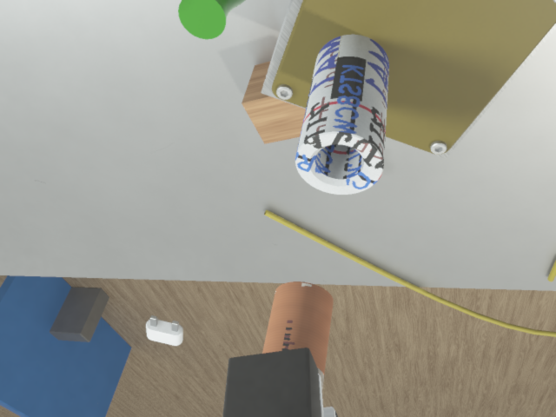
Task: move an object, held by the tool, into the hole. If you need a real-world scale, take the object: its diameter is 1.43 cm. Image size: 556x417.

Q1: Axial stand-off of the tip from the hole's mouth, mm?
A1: 47.6 mm
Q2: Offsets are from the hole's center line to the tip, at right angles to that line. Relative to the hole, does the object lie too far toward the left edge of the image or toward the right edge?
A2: It lies too far toward the left edge.
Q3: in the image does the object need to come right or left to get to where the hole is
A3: right
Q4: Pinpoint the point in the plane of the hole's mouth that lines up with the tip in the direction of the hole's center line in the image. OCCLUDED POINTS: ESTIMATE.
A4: [325, 159]
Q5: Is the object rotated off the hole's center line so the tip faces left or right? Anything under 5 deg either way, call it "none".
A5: none
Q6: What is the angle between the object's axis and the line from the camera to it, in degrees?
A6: 61
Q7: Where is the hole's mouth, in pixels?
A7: [338, 166]
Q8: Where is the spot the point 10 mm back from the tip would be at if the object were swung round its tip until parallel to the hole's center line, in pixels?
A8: [298, 333]
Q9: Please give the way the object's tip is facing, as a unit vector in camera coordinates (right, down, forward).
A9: [0.18, -0.76, 0.62]
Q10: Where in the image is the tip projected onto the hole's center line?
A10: [320, 302]
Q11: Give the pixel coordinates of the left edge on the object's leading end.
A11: [275, 291]
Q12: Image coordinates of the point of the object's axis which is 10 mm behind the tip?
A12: [297, 333]
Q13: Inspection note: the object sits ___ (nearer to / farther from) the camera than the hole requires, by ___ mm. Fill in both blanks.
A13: Nearer to, 2.1 mm
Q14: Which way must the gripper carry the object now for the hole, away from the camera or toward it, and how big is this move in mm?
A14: Away from the camera, 2.1 mm.
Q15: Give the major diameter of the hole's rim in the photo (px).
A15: 49
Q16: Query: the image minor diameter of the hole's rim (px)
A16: 35
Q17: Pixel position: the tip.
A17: [304, 296]
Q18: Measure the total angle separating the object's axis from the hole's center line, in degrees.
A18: 1
